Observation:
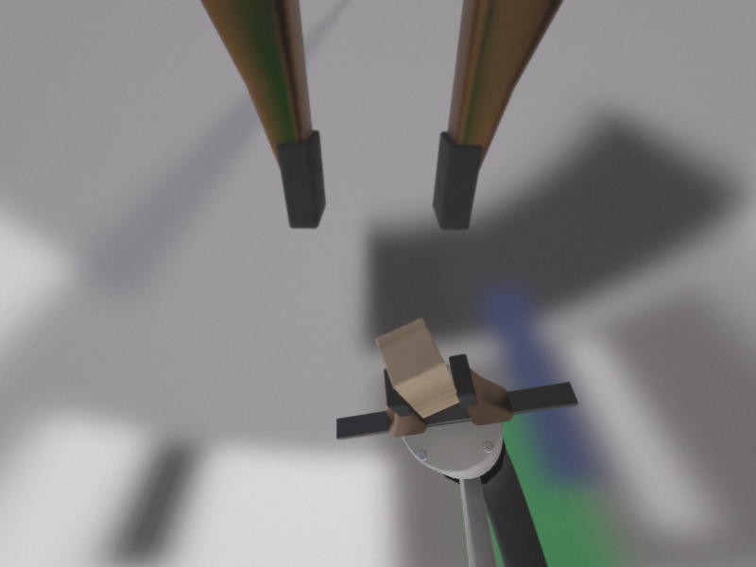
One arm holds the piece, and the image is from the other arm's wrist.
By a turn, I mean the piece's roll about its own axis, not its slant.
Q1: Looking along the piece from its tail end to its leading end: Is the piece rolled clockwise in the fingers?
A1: Yes
